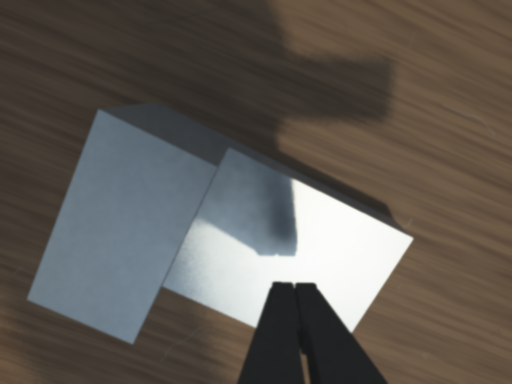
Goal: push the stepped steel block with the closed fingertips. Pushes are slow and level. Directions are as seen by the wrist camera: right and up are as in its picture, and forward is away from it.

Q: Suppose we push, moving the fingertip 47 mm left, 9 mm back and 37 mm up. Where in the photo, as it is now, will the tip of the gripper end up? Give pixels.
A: (110, 154)

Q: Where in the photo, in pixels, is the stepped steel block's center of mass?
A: (214, 229)

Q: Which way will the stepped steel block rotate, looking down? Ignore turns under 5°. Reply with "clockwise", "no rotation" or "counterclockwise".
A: counterclockwise

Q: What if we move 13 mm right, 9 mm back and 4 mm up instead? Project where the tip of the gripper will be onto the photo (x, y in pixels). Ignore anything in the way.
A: (349, 286)

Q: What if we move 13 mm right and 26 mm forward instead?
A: (323, 272)

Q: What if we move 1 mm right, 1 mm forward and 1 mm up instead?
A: (296, 287)

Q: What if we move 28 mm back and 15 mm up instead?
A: (307, 253)

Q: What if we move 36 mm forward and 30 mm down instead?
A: (283, 347)
